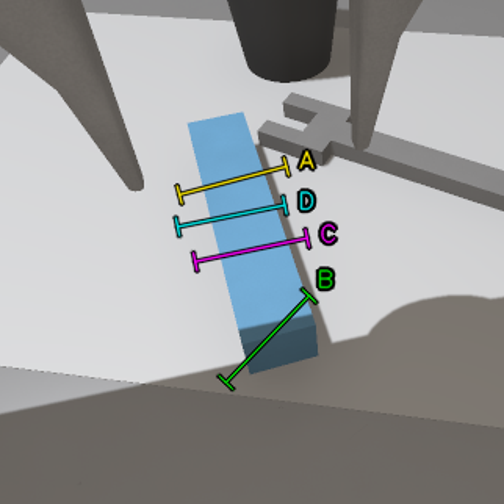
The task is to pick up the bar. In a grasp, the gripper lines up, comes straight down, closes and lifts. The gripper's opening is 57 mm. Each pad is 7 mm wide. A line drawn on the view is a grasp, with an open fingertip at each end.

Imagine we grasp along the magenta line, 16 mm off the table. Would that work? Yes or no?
Yes
